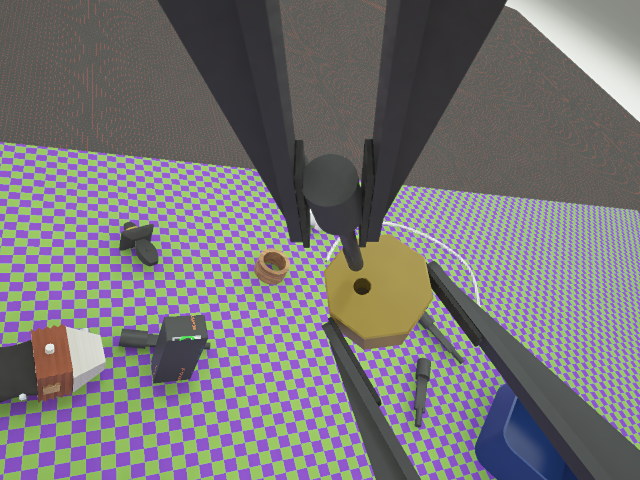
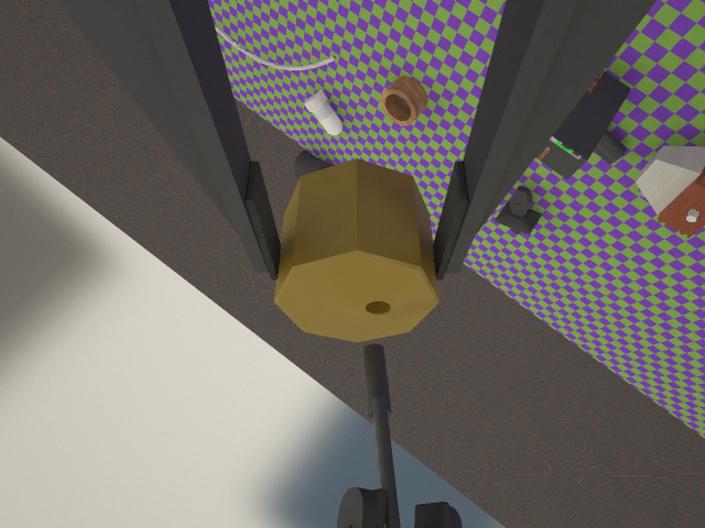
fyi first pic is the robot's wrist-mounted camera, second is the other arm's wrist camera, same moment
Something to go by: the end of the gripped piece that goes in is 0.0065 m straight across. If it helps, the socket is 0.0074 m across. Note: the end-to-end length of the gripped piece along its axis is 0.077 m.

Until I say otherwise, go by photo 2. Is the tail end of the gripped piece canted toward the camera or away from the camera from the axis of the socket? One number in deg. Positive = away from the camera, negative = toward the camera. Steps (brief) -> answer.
Tip at [373, 348]
30 mm back along its center line: [384, 454]
If it were straight, that would be at [375, 453]
The difference has a component of 1.2 px away from the camera
At about 1.17 px/mm, that's 1.2 / 1.17 = 1.0 mm
Its tail end leans asin(1.0 / 30) = 2° that way, so its tip points toward the camera
Answer: 2
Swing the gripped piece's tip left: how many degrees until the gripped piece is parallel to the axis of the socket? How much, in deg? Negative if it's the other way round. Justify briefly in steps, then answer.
Tip at [373, 348]
30 mm back along its center line: [384, 454]
If it were straight, that would be at [375, 453]
The difference has a component of 8.7 px right
At about 3.88 px/mm, that's 8.7 / 3.88 = 2.2 mm
Its tail end leans asin(2.2 / 30) = 4° that way, so its tip points left
Answer: -4
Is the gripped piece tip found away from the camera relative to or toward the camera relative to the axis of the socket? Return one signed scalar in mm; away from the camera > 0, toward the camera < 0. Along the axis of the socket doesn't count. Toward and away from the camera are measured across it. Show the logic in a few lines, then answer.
Photo 2: tip at [373, 348], socket at [378, 308]
Photo 1: tip at [355, 264], socket at [362, 286]
Let g be the gap along the axis, d the offset away from photo 2's camera, and s the offset to the right in photo 2
s ≈ -1.7 mm
In photo 2 it looks 11.6 mm out along the axis: 0.85 g + 0.53 d = 11.6
In photo 1 it looks 9.0 mm out along the axis: 0.25 g + 0.8 d - 0.54 s = 9.0
Solving: g = 9.1 mm, d = 7.3 mm
Answer: 7.3
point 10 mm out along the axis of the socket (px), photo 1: [362, 280]
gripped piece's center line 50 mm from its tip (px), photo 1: [341, 218]
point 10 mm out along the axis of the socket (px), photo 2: [378, 339]
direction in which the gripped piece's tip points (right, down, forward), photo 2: [-0.08, -0.81, 0.58]
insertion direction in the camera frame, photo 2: [0.00, -0.80, 0.60]
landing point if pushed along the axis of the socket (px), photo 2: [372, 321]
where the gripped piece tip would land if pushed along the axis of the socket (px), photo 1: [356, 270]
